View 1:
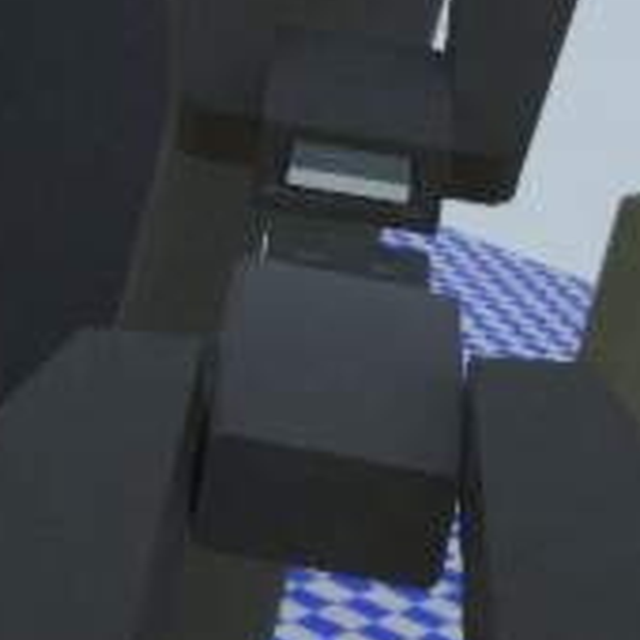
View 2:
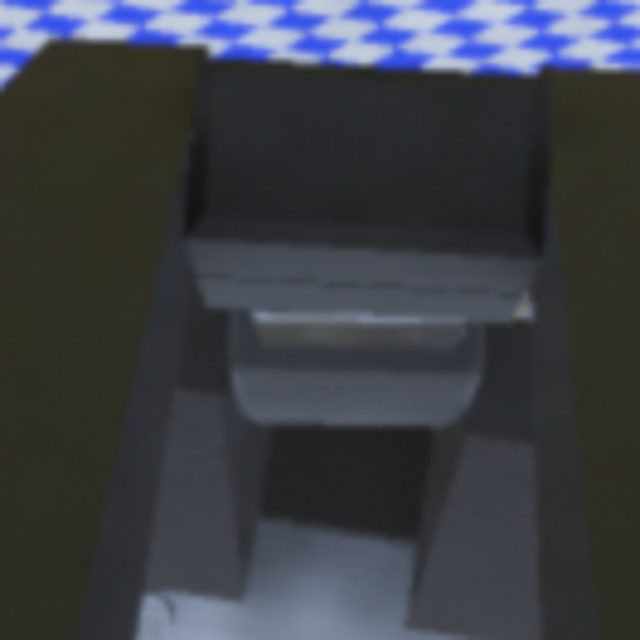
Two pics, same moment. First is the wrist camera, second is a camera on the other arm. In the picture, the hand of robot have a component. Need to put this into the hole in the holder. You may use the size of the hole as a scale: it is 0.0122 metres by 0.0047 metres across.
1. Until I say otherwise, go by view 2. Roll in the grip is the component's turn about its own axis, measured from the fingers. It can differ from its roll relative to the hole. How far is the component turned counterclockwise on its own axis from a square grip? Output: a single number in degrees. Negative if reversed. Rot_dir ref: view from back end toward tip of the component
-7

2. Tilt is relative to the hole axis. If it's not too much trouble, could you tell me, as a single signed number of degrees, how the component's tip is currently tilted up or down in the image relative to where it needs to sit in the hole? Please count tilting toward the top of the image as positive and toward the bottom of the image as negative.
+2°

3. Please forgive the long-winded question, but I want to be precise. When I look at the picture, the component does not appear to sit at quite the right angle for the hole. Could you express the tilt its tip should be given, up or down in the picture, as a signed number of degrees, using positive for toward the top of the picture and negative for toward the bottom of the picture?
-2°

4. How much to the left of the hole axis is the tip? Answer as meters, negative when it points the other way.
0.0000
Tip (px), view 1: (343, 265)
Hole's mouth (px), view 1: (350, 177)
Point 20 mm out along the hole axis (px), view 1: (343, 271)
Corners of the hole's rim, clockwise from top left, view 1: (278, 137), (431, 162), (421, 217), (269, 193)
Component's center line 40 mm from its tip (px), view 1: (325, 507)
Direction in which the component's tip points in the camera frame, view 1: [0.00, -0.20, 0.98]
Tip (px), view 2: (361, 279)
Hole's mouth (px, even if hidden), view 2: (364, 236)
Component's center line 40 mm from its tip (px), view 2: (352, 369)
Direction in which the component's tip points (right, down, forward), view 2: [0.05, -0.38, -0.92]
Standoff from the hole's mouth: 0.0188 m
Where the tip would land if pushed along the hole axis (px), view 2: (363, 236)
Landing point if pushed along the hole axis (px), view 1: (350, 177)
